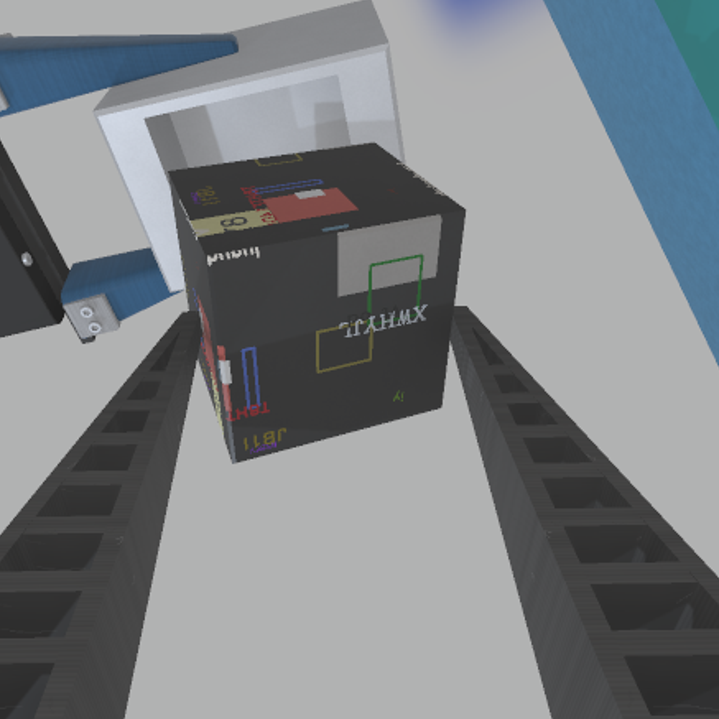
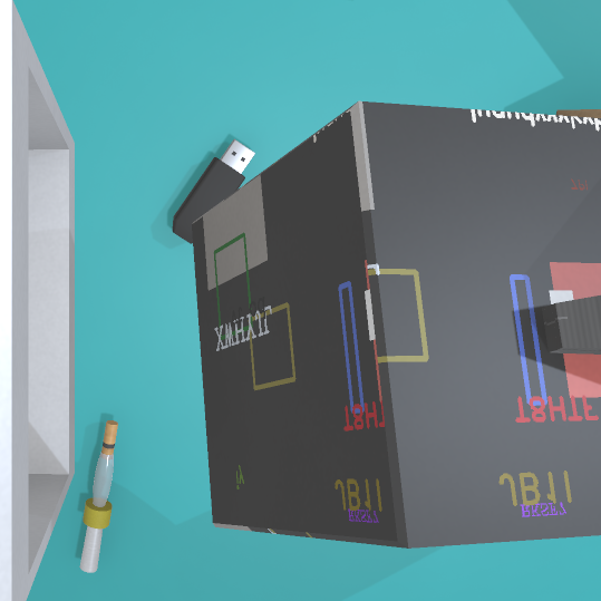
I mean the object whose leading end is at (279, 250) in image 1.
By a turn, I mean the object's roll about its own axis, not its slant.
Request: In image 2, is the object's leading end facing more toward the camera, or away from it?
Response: toward
